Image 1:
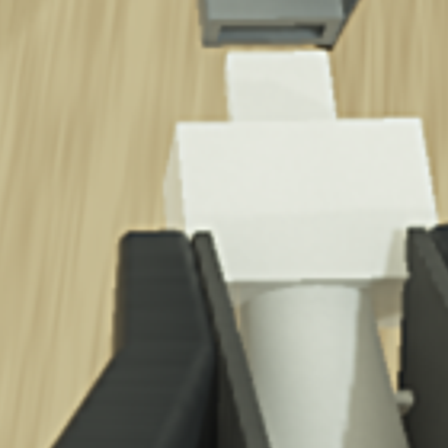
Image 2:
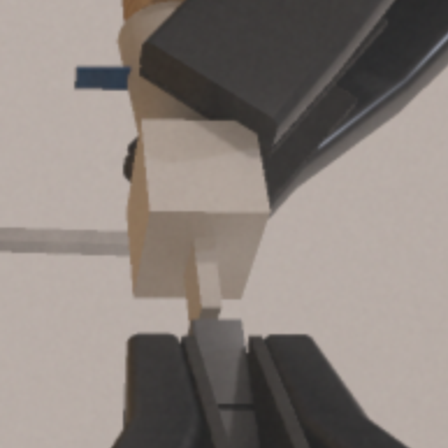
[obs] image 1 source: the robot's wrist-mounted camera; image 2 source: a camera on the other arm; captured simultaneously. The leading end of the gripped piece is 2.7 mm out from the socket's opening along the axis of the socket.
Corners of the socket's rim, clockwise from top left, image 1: (220, 26), (326, 24), (321, 38), (216, 40)
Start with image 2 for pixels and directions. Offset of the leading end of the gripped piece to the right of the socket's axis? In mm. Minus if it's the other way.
0.0
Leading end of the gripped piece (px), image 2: (206, 325)
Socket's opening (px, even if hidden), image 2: (208, 344)
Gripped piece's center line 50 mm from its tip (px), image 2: (170, 32)
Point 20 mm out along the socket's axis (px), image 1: (295, 228)
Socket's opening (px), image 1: (271, 32)
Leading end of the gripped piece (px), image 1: (274, 57)
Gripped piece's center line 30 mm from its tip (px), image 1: (312, 369)
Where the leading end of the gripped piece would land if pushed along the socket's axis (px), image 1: (271, 32)
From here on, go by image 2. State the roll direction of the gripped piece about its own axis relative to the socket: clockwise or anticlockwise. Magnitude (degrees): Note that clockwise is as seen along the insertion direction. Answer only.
0 degrees
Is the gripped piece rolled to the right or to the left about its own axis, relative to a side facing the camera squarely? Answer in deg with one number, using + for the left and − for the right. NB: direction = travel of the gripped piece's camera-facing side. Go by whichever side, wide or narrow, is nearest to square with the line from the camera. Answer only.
-11
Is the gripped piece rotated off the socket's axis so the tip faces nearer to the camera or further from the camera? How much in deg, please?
0 degrees
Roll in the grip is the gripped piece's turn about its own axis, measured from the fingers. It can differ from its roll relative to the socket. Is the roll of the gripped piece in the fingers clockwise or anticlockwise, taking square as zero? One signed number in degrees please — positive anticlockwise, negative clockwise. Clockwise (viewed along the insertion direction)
0
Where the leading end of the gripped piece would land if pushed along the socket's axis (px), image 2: (208, 344)
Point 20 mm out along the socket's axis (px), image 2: (192, 210)
